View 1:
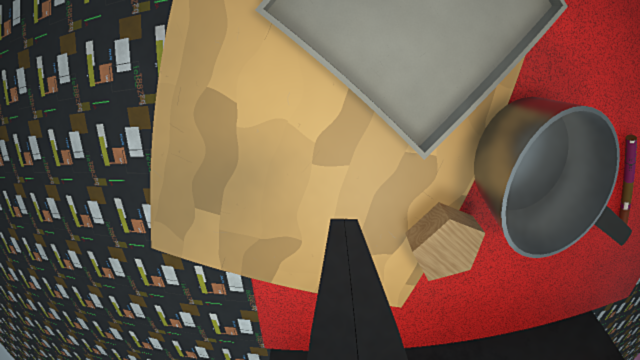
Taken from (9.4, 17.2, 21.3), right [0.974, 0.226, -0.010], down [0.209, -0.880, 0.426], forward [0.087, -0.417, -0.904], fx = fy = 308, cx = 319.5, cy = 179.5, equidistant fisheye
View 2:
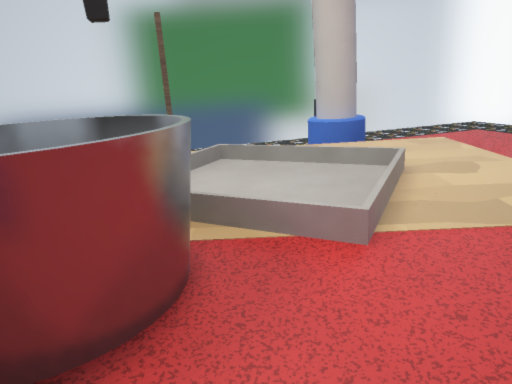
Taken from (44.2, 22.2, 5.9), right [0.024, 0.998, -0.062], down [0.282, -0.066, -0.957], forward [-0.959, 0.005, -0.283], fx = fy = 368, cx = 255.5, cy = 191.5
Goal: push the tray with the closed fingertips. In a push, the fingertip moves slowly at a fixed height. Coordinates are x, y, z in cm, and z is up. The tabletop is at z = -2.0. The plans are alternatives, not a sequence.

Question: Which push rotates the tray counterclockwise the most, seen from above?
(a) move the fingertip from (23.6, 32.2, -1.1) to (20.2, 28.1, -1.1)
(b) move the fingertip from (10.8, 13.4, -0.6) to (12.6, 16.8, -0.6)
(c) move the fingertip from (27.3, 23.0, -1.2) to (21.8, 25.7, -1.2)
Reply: (c)

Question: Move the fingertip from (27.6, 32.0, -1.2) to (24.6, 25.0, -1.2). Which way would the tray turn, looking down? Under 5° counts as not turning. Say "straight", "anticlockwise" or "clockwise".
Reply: clockwise
